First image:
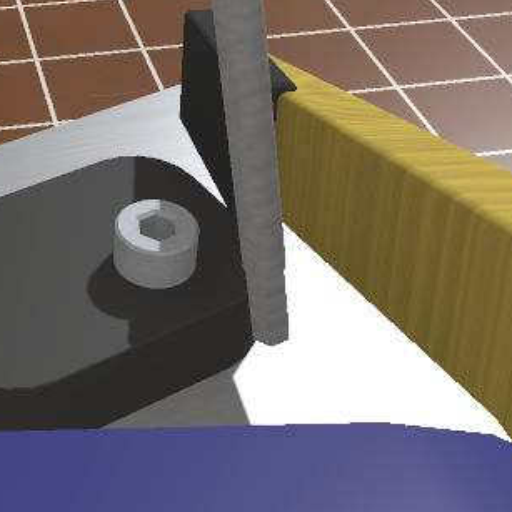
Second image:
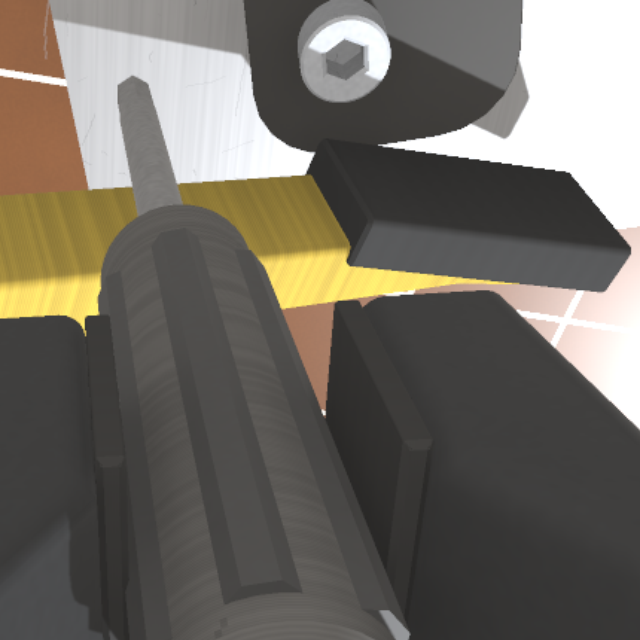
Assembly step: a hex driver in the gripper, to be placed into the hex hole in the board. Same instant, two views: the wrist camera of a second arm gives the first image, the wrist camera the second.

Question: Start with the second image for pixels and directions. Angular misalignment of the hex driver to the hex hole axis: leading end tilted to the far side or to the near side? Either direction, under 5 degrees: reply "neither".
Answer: Far side
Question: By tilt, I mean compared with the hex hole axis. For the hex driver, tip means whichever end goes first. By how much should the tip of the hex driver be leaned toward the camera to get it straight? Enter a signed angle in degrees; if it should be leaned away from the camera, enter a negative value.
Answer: 8.5°
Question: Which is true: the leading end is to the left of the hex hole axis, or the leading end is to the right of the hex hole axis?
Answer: Left
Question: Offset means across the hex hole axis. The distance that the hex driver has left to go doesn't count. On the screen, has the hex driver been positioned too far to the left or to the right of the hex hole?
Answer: It has been positioned too far to the left.
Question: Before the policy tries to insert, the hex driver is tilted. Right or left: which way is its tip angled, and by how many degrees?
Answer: Left, 6.9 degrees
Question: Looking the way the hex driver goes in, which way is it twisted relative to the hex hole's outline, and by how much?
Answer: Clockwise, 8.6°
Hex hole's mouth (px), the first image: [157, 224]
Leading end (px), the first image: [271, 333]
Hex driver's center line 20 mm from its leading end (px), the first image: [256, 187]
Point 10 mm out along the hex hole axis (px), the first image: [161, 164]
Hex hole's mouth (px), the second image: [345, 61]
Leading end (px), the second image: [132, 92]
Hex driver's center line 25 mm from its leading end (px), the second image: [147, 156]
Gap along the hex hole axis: 5.8 mm
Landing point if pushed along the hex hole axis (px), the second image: [134, 72]
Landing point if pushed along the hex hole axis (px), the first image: [264, 369]
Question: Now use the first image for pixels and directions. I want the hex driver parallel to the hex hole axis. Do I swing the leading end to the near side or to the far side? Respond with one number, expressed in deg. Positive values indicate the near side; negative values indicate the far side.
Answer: -0.2
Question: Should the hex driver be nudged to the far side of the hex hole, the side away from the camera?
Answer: Yes
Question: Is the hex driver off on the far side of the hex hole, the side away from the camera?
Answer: No
